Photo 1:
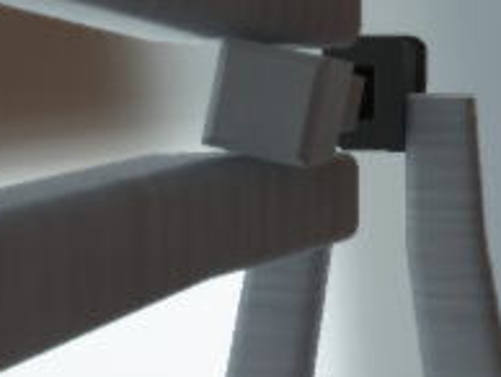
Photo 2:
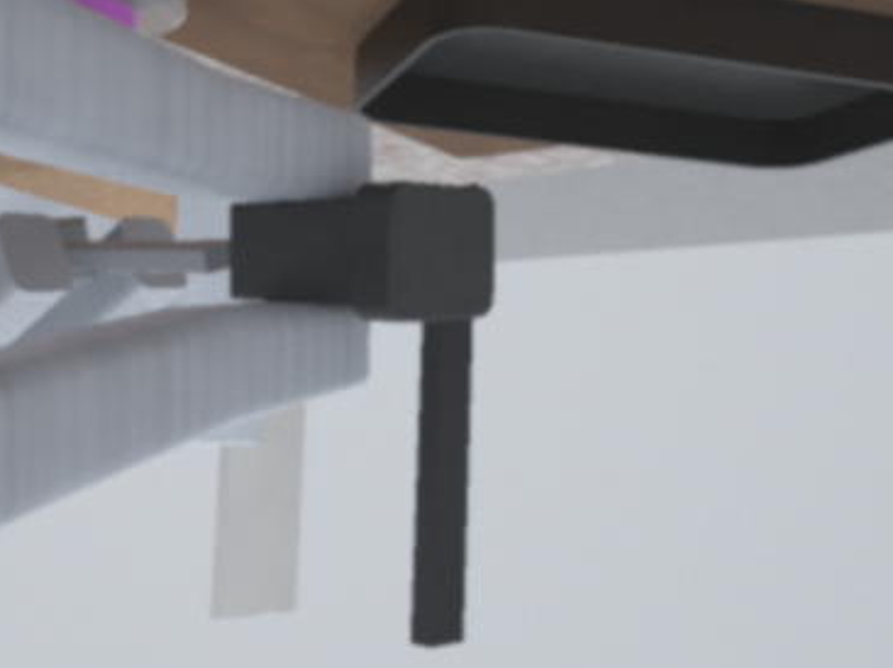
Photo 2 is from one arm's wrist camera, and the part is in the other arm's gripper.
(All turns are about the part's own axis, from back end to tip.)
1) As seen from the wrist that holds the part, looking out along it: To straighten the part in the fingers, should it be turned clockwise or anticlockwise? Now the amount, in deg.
11° anticlockwise
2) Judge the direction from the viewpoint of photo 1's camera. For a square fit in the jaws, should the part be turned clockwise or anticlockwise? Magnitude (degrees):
11° anticlockwise
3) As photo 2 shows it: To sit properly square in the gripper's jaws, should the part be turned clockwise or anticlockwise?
clockwise
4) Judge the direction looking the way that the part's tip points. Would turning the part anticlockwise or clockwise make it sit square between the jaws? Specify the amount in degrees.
11° anticlockwise
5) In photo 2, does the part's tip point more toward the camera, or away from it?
toward
